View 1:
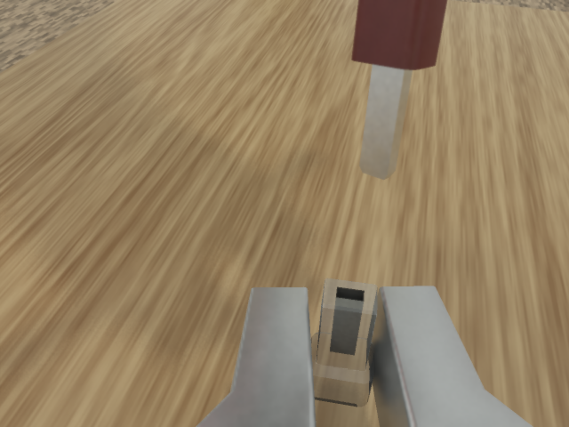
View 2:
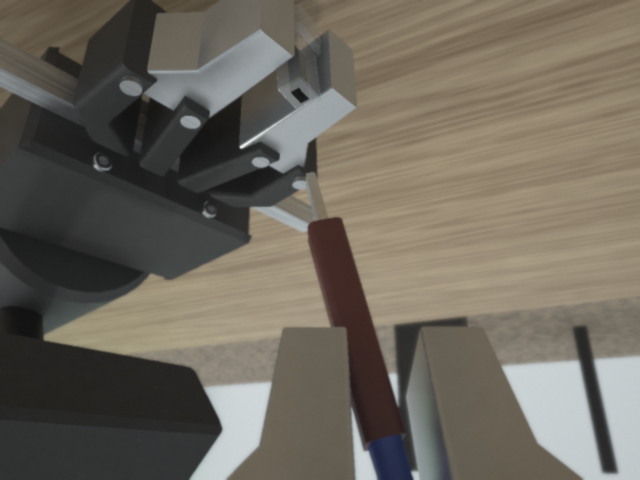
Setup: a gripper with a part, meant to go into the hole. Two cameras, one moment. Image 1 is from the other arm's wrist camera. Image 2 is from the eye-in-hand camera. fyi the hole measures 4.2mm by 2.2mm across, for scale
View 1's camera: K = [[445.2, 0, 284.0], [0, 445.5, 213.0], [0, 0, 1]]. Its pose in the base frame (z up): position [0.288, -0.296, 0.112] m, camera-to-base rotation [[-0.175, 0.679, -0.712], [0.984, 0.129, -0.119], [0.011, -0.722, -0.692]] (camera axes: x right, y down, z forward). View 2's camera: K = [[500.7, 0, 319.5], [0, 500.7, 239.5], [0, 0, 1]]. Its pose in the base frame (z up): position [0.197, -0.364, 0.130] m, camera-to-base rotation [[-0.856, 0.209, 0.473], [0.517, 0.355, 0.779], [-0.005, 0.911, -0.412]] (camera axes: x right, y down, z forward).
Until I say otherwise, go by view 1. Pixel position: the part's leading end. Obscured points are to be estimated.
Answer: [376, 174]

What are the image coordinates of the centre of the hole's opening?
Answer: [350, 293]

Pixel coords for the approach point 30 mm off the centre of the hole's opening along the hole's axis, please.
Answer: [376, 108]

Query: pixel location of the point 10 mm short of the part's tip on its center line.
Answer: [388, 92]

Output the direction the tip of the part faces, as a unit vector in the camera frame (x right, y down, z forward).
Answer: [-0.04, 0.88, 0.47]

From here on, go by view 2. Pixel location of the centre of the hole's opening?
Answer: [299, 95]

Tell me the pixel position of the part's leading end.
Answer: [309, 177]

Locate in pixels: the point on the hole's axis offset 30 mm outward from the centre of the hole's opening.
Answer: [310, 211]

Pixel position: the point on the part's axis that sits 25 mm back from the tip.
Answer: [340, 286]

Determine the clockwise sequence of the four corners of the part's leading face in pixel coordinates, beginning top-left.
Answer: [306, 173], [313, 172], [313, 182], [306, 183]

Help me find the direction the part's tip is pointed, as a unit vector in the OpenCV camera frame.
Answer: [-0.22, -0.81, 0.54]

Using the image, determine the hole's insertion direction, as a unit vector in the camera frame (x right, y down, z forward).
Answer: [-0.09, -0.87, 0.48]

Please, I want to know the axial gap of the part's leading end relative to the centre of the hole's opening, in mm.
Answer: 21.4 mm

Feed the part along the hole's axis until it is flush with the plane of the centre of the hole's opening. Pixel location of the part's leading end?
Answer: [302, 98]

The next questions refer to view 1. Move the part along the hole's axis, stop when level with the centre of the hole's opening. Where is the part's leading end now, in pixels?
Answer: [357, 295]

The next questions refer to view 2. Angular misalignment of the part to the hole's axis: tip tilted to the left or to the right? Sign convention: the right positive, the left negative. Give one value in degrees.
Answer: -8

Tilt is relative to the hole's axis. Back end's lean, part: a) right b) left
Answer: a

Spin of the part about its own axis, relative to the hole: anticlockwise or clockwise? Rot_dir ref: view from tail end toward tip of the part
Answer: Clockwise

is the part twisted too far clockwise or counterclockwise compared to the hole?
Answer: clockwise

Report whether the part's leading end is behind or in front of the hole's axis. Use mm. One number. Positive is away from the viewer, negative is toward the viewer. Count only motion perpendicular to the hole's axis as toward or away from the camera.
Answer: 1.0

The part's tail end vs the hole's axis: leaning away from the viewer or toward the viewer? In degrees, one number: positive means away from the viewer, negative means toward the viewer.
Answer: -4

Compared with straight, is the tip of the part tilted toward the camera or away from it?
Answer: The tip is tilted 4° away from the camera.
